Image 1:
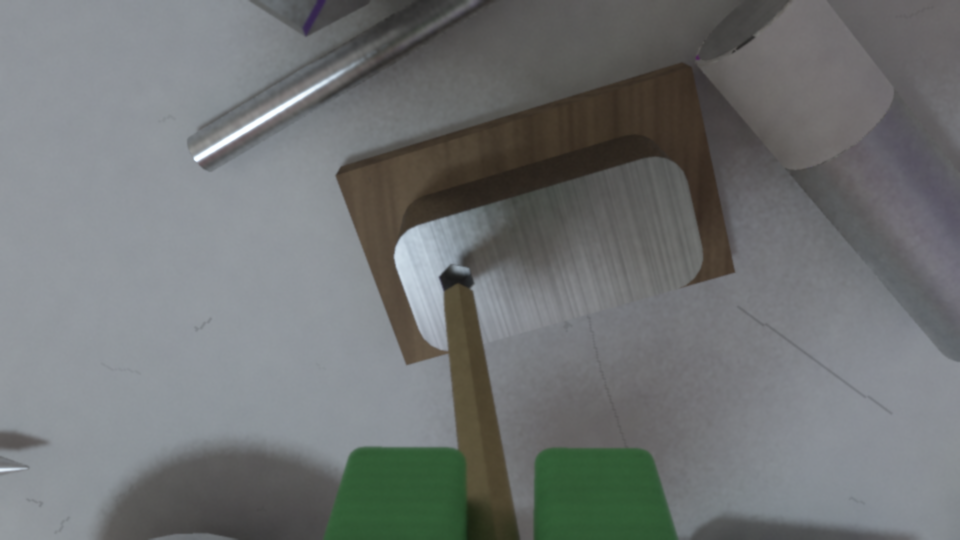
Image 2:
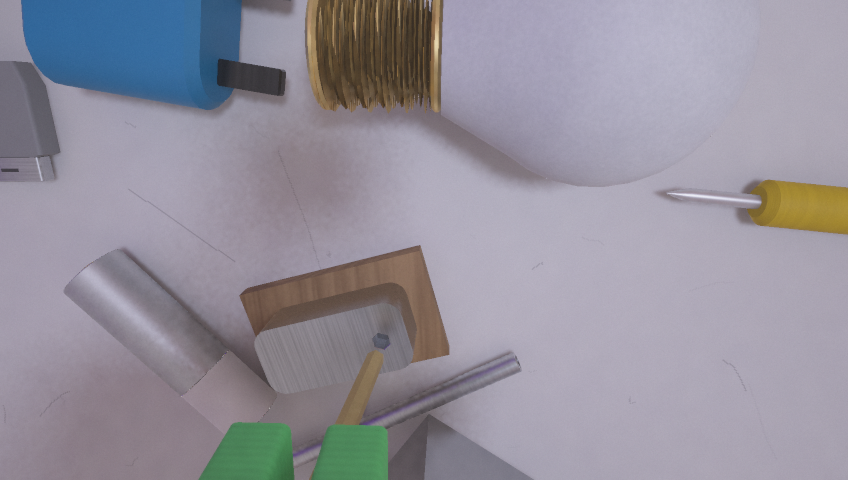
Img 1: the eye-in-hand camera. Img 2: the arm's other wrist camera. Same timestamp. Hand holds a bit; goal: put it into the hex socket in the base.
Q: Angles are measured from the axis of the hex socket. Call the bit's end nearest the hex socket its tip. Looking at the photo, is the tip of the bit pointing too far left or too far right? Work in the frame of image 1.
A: It's pointing too far left.

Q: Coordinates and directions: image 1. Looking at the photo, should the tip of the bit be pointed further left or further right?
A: It should be pointed further right.

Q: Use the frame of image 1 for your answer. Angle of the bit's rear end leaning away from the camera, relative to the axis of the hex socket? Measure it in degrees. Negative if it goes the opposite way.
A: 1

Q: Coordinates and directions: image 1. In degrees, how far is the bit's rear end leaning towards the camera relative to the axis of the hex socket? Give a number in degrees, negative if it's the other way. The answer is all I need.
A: -1

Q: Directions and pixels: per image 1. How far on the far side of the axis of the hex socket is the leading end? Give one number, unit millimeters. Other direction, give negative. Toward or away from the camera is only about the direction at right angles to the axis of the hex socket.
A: -0.4

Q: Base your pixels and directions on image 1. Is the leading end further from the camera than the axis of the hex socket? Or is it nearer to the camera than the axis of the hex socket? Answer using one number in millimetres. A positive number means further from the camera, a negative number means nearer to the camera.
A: -0.4

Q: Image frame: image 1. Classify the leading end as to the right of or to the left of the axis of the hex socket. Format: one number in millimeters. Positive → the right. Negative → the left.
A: 0.3

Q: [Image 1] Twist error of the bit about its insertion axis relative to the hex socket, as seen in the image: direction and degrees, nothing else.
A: clockwise 16°
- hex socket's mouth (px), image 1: [456, 280]
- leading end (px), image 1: [458, 298]
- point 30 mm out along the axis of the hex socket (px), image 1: [454, 382]
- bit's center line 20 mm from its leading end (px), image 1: [468, 370]
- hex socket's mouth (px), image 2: [381, 341]
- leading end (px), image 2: [375, 357]
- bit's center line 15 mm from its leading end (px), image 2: [361, 390]
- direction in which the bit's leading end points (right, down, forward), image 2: [0.12, -0.26, 0.96]
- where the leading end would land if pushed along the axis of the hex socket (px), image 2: [380, 342]
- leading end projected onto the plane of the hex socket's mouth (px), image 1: [458, 277]
